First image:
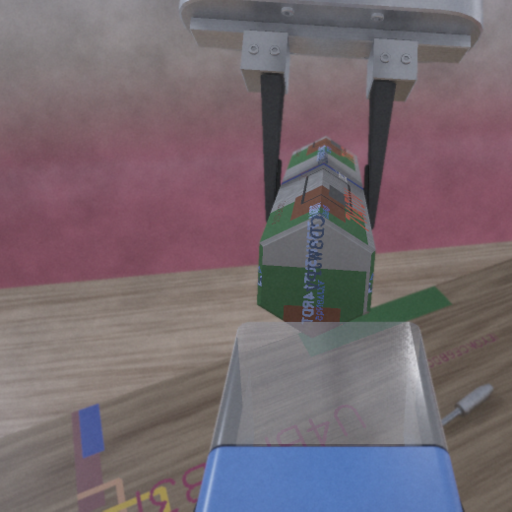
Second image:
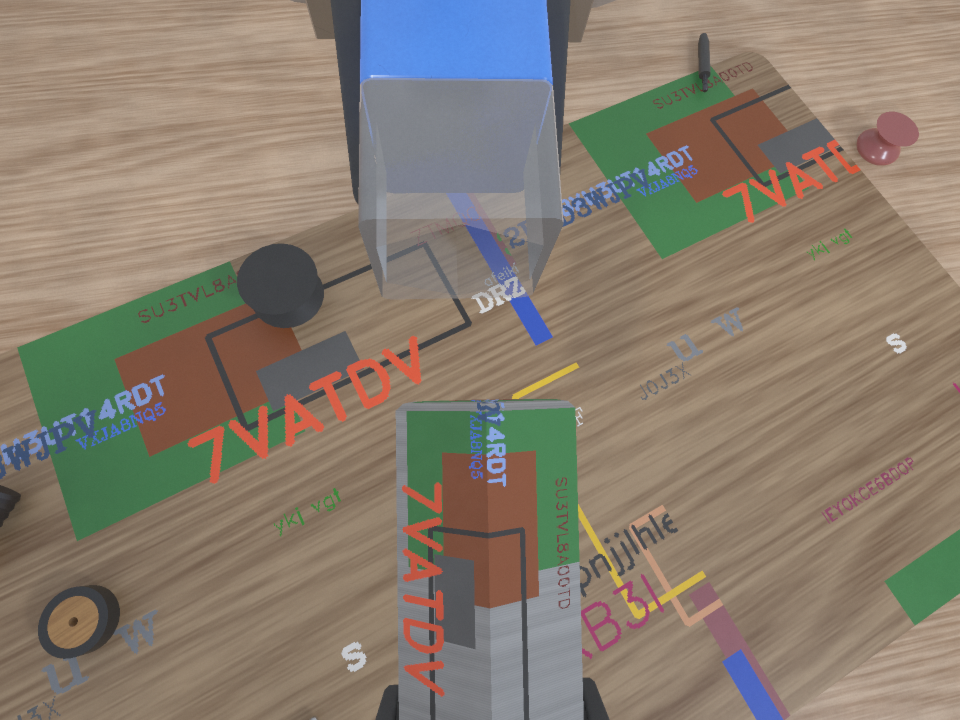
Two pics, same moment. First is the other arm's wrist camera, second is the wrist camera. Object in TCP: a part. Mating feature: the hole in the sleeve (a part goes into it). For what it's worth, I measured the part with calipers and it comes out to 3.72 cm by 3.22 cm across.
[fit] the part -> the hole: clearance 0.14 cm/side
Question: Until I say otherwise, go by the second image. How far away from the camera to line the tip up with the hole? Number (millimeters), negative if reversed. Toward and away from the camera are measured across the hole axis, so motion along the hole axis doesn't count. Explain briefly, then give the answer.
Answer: The second image: tip at (484, 401), hole at (459, 265)
The first image: tip at (315, 279), hole at (328, 402)
Let g be the gap along the axis, d the offset away from the second image's camera, and s the offset to the right in the second image
s ≈ 4.3 mm
In the second image it looks 26.4 mm out along the axis: 0.92 g + 0.38 d - 0.01 s = 26.4
In the first image it looks 31.1 mm out along the axis: 0.72 g - 0.7 d + 0.04 s = 31.1
Solving: g = 33.0 mm, d = -10.3 mm
Answer: +10.3
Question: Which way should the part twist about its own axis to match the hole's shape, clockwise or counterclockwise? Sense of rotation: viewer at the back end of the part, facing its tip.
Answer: Clockwise
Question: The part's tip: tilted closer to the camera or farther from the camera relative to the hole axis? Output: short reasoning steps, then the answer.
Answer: If it were straight, the part would be seen about 81° from end-on
It's seen about 91° from end-on
Its back end leans 91 - 81 = 10° farther from the camera, so its tip points closer to the camera
Answer: Closer
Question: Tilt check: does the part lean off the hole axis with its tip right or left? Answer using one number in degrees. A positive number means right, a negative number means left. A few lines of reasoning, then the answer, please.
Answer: Tip at (484, 401)
50 mm back along its center line: (489, 662)
If it were straight, that would be at (496, 682)
The difference has a component of 5.0 px left
At about 5.44 px/mm, that's 5.0 / 5.44 = 0.9 mm
Its back end leans asin(0.9 / 50) = 1° that way, so its tip points right
Answer: +1
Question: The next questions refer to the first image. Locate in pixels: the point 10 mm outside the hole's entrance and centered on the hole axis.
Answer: (328, 370)
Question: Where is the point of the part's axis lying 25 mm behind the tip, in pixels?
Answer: (317, 247)
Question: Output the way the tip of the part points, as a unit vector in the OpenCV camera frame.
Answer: [-0.01, 0.20, -0.98]
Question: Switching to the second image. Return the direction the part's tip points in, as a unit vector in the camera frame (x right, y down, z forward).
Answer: [-0.02, -1.00, 0.05]
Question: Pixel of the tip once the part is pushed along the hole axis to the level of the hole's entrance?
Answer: (478, 245)
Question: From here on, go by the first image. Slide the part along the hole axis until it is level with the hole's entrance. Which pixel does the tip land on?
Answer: (312, 365)
